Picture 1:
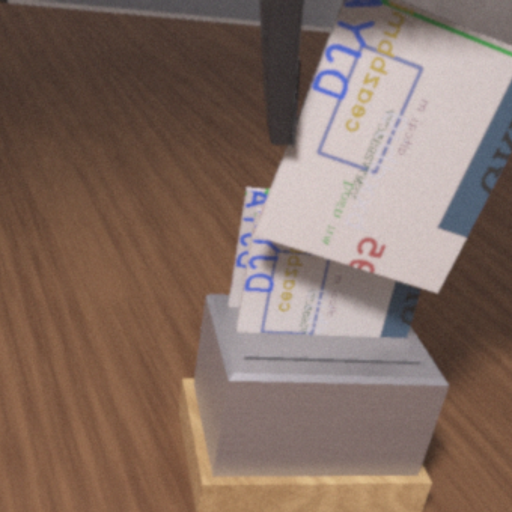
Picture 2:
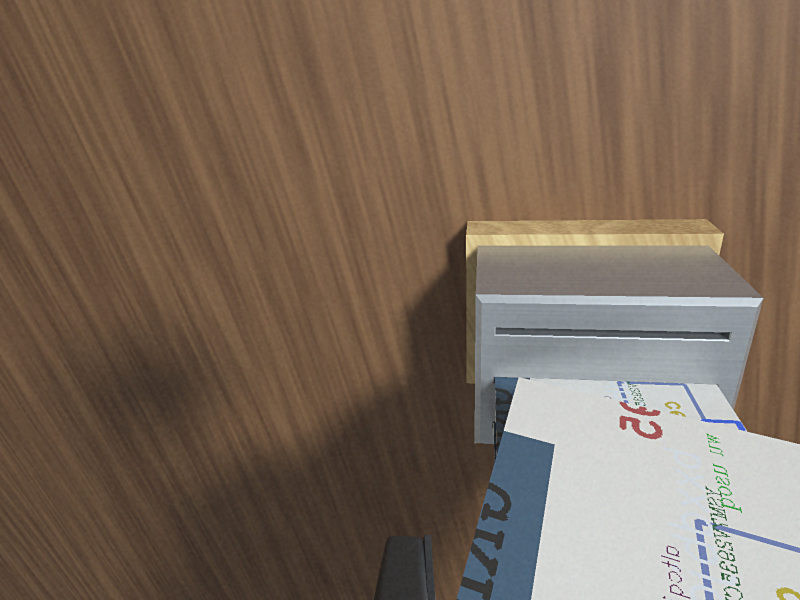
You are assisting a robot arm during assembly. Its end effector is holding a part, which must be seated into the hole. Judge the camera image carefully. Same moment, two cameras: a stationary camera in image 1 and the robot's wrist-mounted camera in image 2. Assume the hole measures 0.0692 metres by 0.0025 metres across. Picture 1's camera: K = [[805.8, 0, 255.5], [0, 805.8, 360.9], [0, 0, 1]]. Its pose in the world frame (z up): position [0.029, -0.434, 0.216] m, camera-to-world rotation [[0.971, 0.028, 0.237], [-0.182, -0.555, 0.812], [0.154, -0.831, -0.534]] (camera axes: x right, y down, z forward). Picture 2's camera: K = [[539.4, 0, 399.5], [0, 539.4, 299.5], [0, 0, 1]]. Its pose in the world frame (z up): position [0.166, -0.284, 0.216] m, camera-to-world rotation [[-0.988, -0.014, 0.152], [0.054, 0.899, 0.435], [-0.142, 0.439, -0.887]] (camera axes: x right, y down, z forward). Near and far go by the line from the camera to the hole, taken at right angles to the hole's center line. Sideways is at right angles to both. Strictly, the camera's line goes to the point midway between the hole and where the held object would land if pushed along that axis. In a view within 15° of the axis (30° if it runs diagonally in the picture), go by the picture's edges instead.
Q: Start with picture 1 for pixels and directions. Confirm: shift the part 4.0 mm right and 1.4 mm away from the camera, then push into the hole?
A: No. Tilt the part's back end 11° left and 5° towards the camera, pivoting on its leading end. Roll it 6° counterclockwise, as seen from its back end. Then make that move, and push it straight in.
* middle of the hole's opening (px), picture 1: [336, 359]
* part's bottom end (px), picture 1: [348, 264]
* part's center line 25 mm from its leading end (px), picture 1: [378, 197]
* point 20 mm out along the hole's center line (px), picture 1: [347, 312]
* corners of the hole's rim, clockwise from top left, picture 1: [245, 355], [420, 360], [422, 364], [246, 359]
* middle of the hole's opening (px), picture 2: [609, 334]
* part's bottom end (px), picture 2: [658, 413]
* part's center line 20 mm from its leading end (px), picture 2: [664, 471]
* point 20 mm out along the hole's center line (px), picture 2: [623, 369]
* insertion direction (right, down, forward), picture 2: [0.14, -0.44, 0.89]
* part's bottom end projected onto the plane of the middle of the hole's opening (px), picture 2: [623, 335]
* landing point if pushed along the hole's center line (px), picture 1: [325, 359]
